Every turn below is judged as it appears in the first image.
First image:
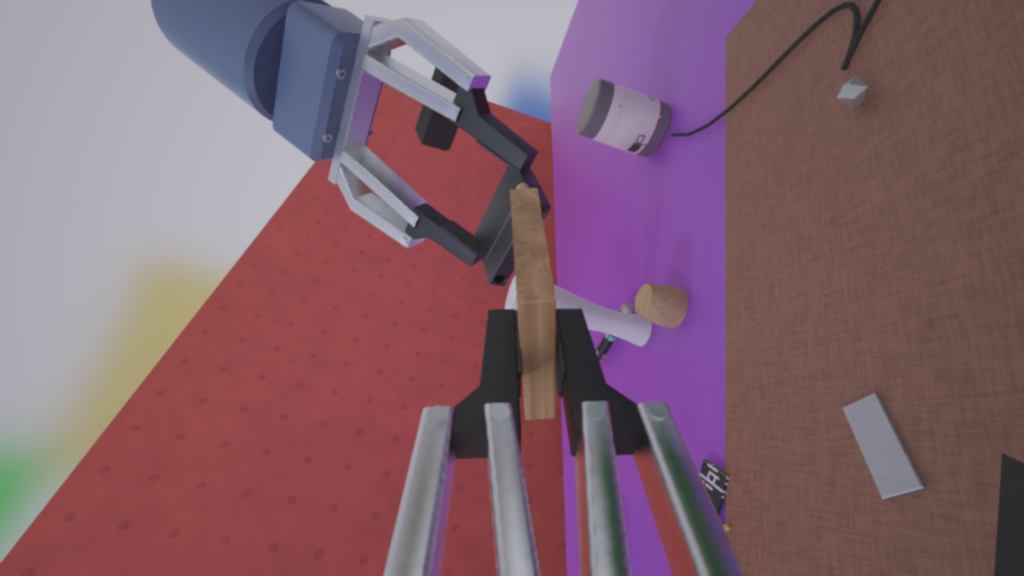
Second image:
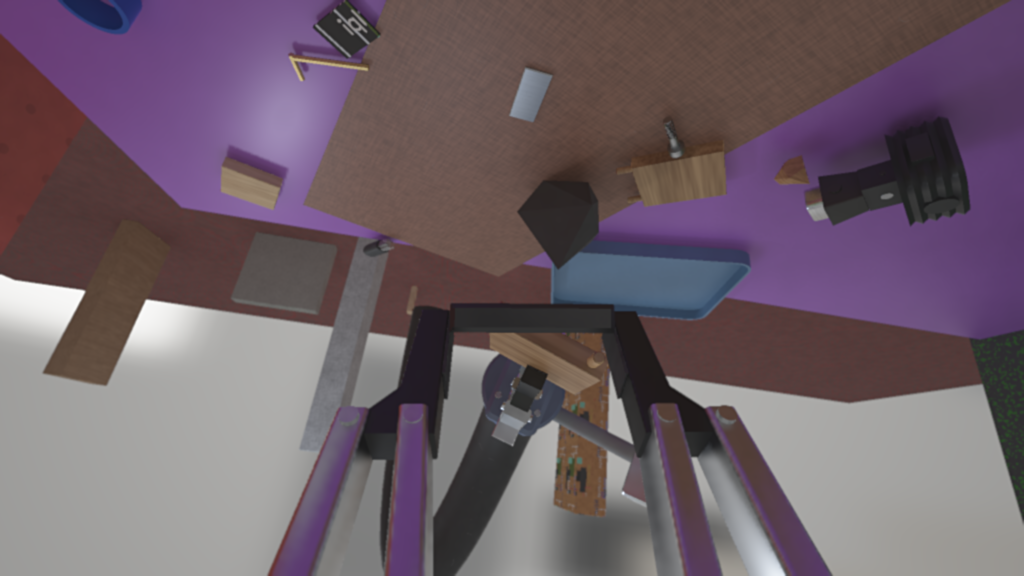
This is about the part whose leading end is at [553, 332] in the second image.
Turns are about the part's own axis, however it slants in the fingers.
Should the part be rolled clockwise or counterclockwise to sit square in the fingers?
clockwise
